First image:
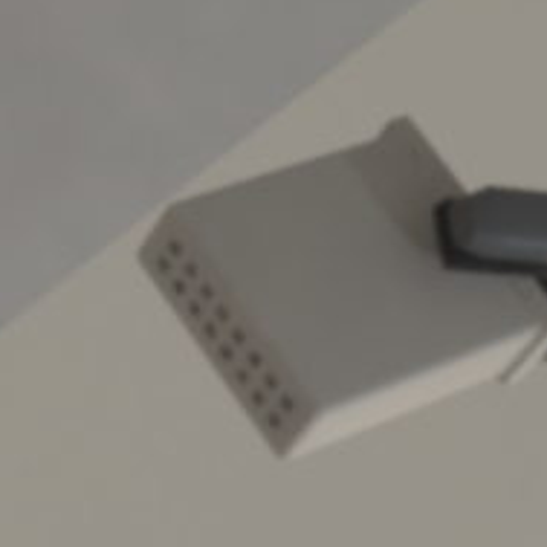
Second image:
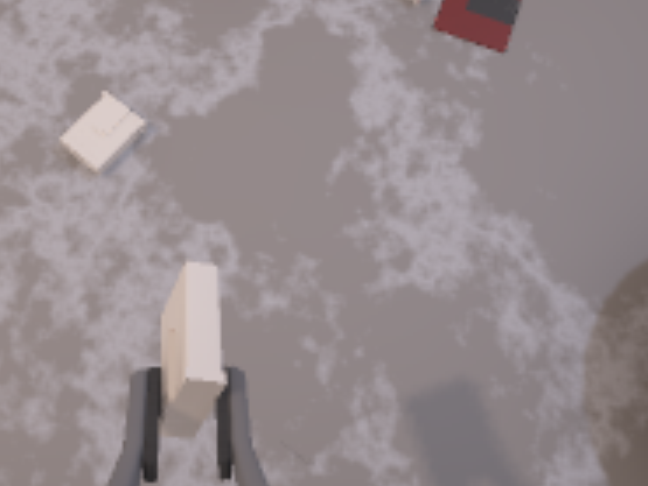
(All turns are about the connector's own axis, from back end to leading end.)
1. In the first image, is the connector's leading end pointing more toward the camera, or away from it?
toward
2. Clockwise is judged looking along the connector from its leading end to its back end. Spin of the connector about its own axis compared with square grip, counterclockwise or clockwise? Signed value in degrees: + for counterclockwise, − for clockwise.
17
